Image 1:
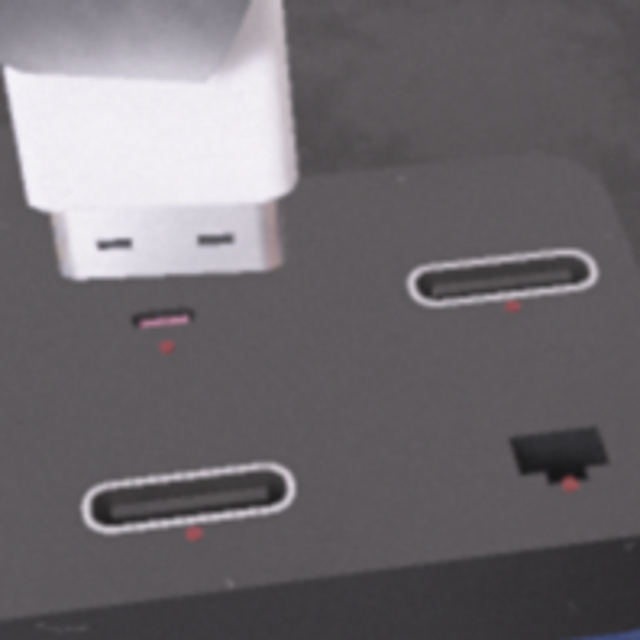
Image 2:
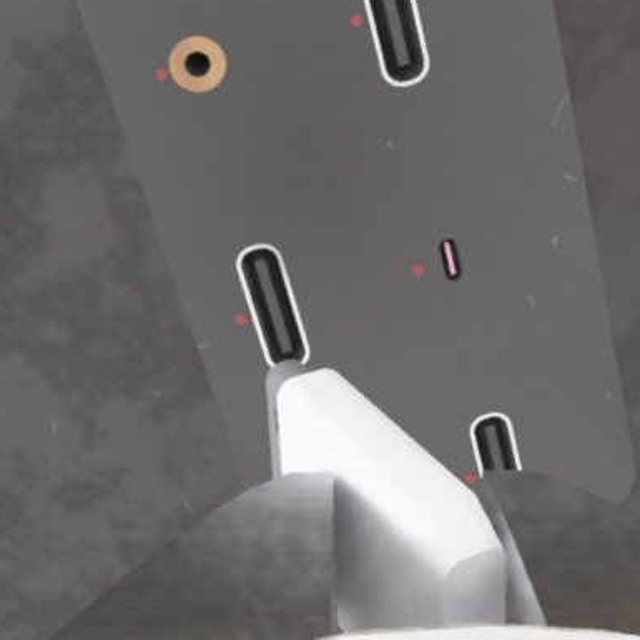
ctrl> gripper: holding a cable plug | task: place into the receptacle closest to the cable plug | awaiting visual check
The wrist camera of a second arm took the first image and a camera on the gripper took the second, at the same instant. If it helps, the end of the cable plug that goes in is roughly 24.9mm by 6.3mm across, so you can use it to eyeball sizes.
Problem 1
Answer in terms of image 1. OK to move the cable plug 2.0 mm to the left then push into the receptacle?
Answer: Not yet. Tilt the cable plug's back end 22 deg toward the viewer, pivoting on its leading end. Twist it 13 deg anticlockwise, as seen from its back end. Then make that move, and push it straight in.
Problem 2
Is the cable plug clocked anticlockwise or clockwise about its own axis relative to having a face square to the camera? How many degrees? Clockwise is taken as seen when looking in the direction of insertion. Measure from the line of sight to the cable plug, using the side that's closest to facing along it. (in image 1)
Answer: 12 deg clockwise
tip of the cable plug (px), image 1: (174, 266)
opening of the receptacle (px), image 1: (189, 497)
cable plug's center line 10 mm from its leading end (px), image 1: (161, 174)
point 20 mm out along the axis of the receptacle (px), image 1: (172, 383)
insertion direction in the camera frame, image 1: [0.00, 0.56, 0.83]
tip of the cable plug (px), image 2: (289, 437)
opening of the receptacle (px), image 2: (273, 309)
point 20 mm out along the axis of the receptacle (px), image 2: (278, 366)
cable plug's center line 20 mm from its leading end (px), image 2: (353, 511)
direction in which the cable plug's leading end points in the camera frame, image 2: [-0.43, -0.17, 0.89]
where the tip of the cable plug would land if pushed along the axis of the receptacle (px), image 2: (278, 317)
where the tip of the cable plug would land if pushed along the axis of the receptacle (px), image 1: (204, 493)
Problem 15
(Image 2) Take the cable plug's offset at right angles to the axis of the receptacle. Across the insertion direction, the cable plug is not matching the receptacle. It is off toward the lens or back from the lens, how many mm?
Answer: Back from the lens, 1.9 mm.
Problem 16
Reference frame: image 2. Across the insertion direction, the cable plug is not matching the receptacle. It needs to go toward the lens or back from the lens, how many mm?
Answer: Toward the lens, 1.9 mm.
